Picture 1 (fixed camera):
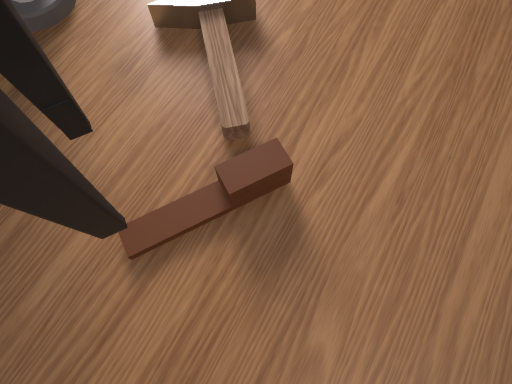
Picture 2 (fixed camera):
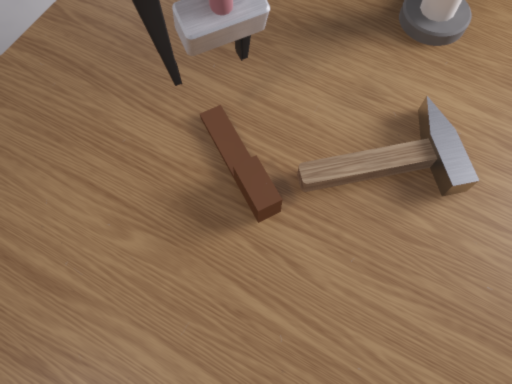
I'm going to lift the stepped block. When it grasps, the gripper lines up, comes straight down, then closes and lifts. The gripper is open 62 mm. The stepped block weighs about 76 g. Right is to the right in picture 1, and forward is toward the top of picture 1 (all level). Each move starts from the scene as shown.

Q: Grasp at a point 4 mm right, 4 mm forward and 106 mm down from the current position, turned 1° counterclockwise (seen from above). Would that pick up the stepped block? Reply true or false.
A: true

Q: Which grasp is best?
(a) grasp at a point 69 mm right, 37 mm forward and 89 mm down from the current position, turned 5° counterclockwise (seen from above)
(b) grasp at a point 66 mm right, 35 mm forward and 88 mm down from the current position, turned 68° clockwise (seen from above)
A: (a)

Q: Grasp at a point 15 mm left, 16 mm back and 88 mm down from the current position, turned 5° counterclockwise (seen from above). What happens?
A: The fingers miss it, and close on air.
